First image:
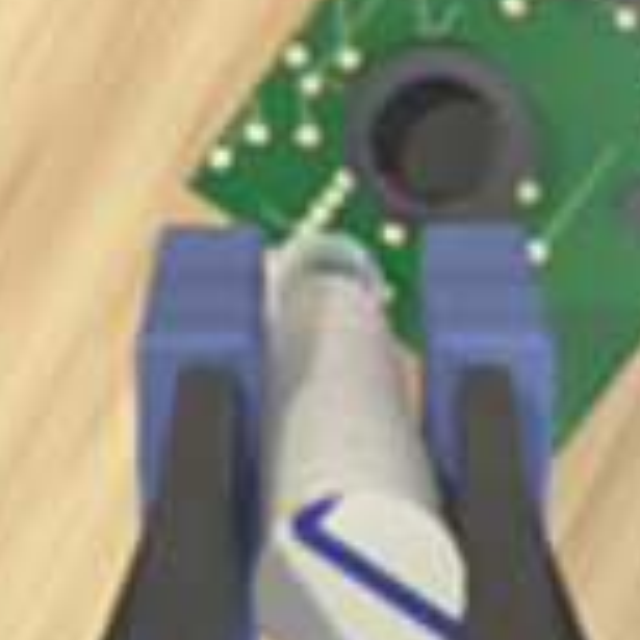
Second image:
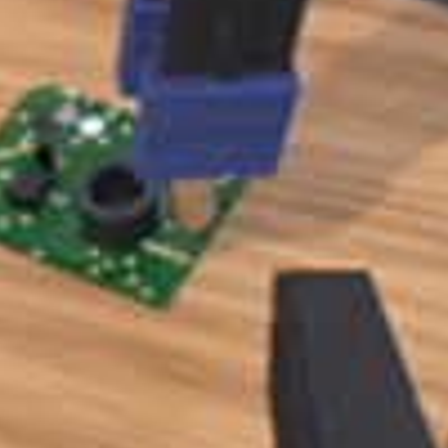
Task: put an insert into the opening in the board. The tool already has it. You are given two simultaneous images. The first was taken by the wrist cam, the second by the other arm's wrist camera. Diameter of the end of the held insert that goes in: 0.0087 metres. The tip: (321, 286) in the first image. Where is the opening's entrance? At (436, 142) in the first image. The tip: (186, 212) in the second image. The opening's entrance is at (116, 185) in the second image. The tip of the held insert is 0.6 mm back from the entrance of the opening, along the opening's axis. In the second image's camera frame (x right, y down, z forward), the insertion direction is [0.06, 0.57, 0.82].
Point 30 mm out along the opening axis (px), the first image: (466, 211)
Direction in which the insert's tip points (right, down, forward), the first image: [-0.05, -0.24, 0.97]
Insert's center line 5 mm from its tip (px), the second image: (188, 191)
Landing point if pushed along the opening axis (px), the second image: (186, 214)
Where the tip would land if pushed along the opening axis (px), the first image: (321, 285)

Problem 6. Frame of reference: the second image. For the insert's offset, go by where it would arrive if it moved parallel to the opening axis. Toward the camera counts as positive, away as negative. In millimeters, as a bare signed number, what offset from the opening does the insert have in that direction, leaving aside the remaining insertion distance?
8

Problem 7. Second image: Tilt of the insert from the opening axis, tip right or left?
Left

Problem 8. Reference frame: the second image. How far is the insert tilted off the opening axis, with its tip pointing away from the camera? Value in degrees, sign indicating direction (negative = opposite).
-2

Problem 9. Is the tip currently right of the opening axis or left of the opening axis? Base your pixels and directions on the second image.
Right

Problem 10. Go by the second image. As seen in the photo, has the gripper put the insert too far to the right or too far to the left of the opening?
It has put it too far to the right.

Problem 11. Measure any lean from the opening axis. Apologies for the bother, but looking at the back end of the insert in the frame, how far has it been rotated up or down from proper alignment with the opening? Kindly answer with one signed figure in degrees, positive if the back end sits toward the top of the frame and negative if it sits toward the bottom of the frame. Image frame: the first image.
-6°
